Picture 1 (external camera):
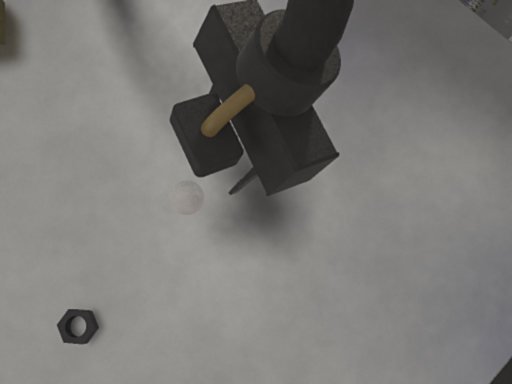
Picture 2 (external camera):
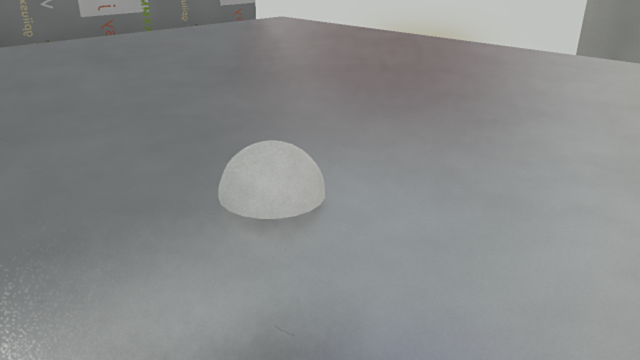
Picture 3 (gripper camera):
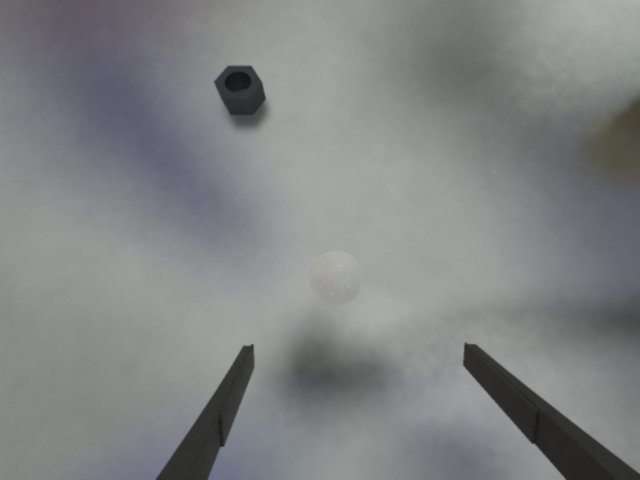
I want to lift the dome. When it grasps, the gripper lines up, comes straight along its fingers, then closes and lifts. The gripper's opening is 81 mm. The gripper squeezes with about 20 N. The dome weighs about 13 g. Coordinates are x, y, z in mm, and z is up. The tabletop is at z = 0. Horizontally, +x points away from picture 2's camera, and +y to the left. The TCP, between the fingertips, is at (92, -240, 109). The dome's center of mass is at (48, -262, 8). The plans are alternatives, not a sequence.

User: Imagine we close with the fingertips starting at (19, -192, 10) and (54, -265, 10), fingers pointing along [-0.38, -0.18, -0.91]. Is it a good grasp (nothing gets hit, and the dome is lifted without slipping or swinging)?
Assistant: No

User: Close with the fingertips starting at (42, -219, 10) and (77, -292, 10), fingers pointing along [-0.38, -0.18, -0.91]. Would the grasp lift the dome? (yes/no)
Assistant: no
